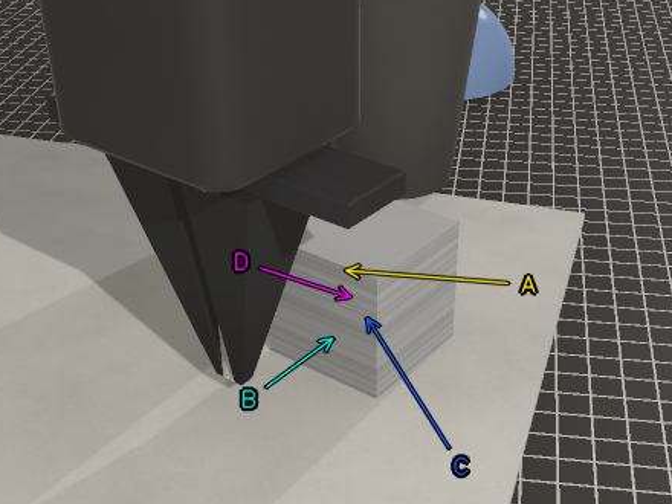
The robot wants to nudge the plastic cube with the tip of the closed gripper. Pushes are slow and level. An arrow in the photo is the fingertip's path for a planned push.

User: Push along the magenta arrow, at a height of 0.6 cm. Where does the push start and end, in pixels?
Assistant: From [260, 268] to [350, 297]

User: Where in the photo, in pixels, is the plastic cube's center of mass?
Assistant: [362, 287]

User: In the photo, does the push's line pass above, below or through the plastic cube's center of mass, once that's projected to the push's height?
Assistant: Above it

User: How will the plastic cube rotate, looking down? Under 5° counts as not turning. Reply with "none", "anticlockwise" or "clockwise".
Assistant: clockwise
